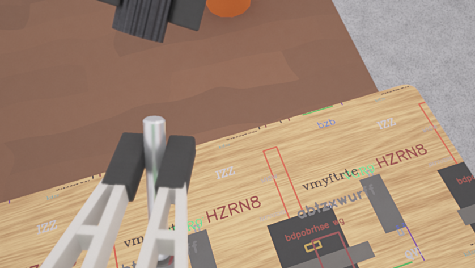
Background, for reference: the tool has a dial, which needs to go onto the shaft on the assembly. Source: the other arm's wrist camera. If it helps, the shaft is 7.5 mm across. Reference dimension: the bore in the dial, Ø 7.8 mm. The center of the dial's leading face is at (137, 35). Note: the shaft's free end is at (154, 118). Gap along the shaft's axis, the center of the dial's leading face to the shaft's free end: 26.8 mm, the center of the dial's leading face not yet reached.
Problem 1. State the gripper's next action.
Tilt the dial's back end 16° left and 3° towards the camera, pivoting on its leading end. Shift the dial 3.9 mm right and 4.1 mm towards the camera. Then push it straight on.
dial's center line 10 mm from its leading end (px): (145, 3)
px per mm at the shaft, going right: 3.0
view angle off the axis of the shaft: 72°
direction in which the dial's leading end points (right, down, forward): [-0.30, 0.92, 0.25]
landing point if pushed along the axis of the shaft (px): (142, 115)
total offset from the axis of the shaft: 5.6 mm
